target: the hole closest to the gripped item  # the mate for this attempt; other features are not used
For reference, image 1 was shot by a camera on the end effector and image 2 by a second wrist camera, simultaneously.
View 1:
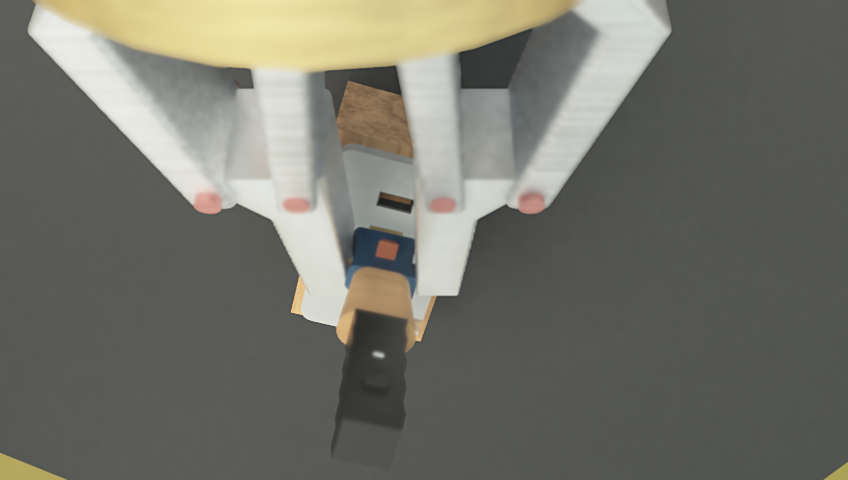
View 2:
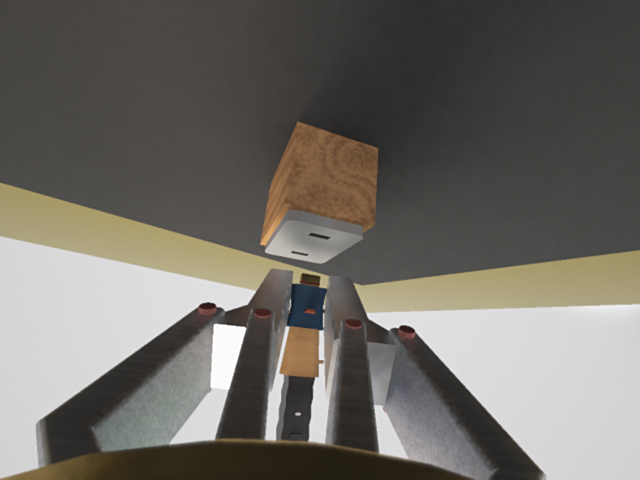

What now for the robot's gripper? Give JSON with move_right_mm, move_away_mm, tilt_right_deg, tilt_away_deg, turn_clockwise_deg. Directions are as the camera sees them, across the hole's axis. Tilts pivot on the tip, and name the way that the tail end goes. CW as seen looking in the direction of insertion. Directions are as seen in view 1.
{"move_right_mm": 2.1, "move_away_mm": 0.8, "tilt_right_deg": 0, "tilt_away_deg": 0, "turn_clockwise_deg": 1}
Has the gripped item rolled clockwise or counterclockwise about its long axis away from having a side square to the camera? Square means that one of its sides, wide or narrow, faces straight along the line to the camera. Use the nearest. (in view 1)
Clockwise
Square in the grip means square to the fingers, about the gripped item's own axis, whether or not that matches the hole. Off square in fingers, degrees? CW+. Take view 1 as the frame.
+14°
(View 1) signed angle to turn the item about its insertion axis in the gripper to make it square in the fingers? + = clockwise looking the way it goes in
-14°
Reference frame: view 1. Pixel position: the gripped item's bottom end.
(385, 233)
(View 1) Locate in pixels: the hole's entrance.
(395, 202)
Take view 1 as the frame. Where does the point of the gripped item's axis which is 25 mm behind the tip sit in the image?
(380, 290)
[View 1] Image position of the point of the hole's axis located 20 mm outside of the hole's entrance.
(393, 240)
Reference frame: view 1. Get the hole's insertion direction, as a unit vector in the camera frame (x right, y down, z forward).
[0.00, -0.50, 0.87]
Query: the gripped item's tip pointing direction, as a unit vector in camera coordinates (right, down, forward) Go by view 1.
[0.00, -0.50, 0.87]
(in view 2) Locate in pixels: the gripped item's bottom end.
(310, 275)
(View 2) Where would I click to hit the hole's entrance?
(319, 236)
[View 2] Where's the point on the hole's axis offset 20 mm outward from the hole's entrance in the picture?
(314, 279)
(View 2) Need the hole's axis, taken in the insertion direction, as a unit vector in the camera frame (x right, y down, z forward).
[0.10, -0.94, 0.33]
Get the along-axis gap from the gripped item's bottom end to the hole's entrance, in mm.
18.5
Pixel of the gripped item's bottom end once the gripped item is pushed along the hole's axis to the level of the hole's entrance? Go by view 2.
(315, 235)
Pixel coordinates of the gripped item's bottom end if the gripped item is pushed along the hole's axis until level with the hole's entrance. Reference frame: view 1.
(388, 199)
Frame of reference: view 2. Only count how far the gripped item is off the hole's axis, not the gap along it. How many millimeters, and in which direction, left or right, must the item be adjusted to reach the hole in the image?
2.0 mm, right
